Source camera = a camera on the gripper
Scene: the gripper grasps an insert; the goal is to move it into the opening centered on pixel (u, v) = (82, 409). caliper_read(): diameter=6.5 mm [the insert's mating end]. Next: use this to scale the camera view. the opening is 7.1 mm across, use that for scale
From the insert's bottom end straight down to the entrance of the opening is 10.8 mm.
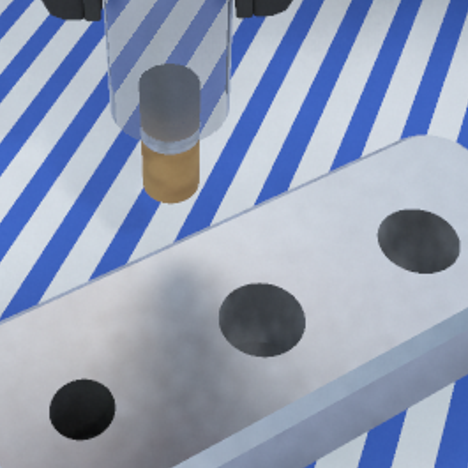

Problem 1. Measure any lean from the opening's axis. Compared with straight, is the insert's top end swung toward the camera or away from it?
The top end is swung away from the camera.
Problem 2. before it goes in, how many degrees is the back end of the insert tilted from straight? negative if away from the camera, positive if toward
-2.3°
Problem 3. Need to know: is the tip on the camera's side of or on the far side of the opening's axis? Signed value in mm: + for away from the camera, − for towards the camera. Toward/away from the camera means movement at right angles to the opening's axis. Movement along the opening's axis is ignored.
+21.1
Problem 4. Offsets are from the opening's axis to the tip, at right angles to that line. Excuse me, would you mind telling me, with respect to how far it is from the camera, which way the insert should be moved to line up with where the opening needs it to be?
Nearer the camera
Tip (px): (171, 183)
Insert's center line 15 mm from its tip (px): (169, 84)
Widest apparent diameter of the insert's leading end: 56 px
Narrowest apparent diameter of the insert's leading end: 41 px
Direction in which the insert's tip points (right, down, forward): [0.02, 0.77, 0.64]
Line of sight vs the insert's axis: 43.8°
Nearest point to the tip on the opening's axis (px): (74, 353)
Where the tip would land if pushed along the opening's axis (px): (172, 242)
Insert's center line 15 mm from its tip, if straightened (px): (169, 88)
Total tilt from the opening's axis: 2.4°
